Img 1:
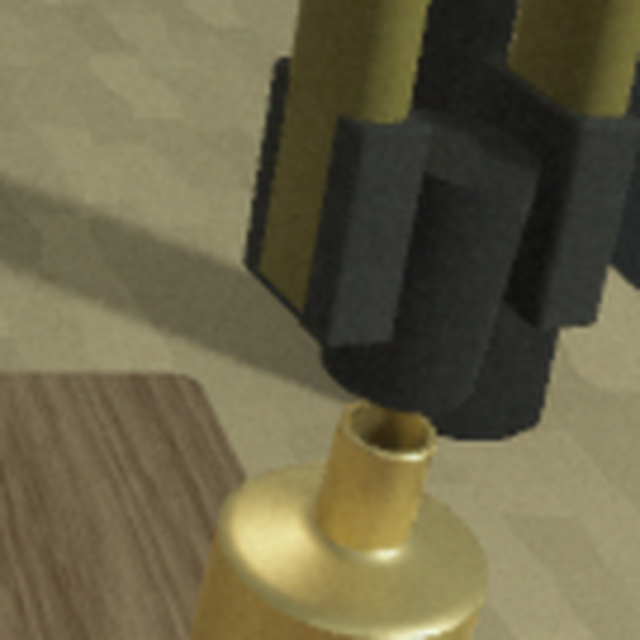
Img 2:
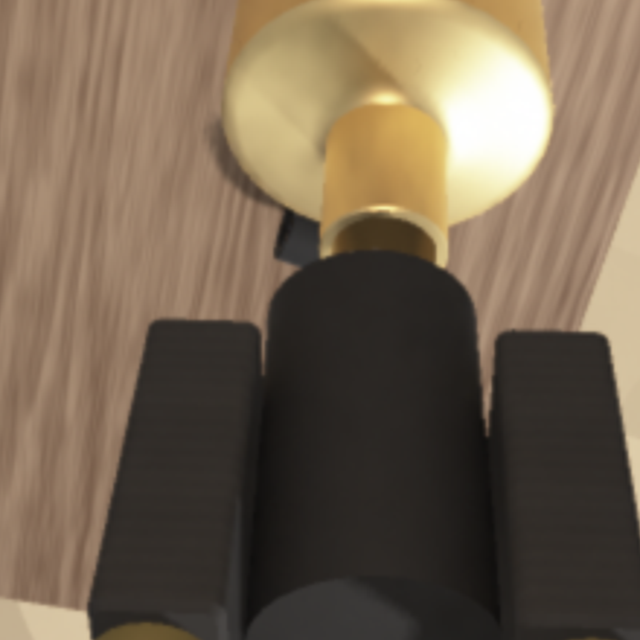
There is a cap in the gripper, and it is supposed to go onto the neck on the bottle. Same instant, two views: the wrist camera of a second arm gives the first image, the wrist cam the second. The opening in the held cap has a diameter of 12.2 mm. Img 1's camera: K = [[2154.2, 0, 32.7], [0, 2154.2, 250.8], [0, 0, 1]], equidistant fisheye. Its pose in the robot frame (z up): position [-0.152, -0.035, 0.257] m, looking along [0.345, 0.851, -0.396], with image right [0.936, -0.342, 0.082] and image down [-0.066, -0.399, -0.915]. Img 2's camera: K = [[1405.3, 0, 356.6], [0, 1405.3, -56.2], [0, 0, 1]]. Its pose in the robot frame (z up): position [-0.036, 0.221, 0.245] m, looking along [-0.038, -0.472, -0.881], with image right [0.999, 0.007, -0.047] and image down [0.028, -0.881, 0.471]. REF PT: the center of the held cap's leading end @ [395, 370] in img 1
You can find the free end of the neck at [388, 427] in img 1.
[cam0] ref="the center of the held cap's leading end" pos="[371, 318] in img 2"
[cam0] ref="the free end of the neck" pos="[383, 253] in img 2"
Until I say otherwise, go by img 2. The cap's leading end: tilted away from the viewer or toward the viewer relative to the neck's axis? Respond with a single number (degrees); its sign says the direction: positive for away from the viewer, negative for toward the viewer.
0.4
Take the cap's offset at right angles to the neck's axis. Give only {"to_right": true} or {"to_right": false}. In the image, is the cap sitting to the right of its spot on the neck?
{"to_right": false}
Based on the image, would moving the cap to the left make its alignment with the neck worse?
Yes
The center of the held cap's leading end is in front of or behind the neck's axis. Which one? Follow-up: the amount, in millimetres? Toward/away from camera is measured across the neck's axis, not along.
0 mm
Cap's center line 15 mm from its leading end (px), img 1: [431, 250]
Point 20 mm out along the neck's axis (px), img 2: [379, 460]
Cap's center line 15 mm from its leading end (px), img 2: [372, 483]
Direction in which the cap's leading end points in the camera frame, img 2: [0.00, -0.58, 0.81]
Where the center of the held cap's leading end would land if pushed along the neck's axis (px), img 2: [373, 249]
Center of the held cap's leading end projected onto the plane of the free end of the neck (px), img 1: [380, 426]
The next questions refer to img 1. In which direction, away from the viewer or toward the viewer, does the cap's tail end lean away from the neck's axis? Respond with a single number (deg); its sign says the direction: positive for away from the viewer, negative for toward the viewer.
1.3
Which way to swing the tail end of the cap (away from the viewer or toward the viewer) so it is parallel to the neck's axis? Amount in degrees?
1.3 deg toward
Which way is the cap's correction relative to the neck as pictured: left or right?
Right
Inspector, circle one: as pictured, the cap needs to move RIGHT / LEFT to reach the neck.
Right
